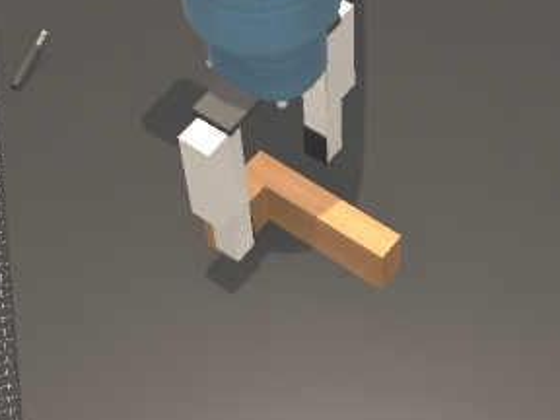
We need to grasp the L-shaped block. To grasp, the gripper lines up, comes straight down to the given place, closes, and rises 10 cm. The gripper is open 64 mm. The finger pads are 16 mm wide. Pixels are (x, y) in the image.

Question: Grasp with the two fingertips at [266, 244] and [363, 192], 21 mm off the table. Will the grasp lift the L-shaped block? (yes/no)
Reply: yes
